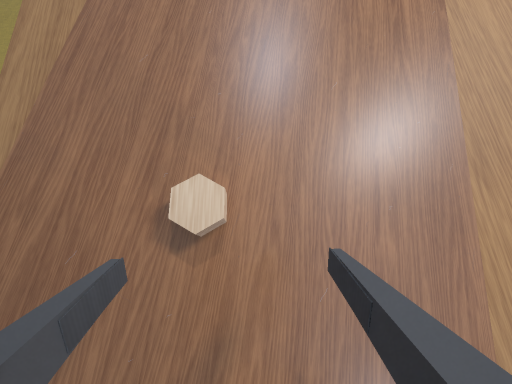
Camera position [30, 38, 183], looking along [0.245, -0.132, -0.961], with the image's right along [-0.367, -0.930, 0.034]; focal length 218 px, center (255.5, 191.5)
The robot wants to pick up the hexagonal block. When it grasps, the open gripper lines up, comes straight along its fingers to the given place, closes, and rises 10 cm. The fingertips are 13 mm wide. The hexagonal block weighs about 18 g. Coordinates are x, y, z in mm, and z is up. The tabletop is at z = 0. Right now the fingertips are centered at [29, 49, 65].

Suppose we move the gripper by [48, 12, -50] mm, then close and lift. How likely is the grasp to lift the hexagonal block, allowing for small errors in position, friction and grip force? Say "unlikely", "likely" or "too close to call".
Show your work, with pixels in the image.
Open fingertips: [131, 209] and [264, 204]
Their height above the table: 14 mm
Way in: clear.
The fingers overlap it by 11 mm from their tips.
Width at the pads: 40 mm
Once gripped, the pads press on it head-on.
Weight: about 18 g
Center of mass: [200, 205]
The pads can hold that.
Answer: likely

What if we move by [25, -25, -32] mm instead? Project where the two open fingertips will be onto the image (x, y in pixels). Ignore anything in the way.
[179, 215] and [327, 209]

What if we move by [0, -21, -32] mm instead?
[184, 253] and [338, 246]
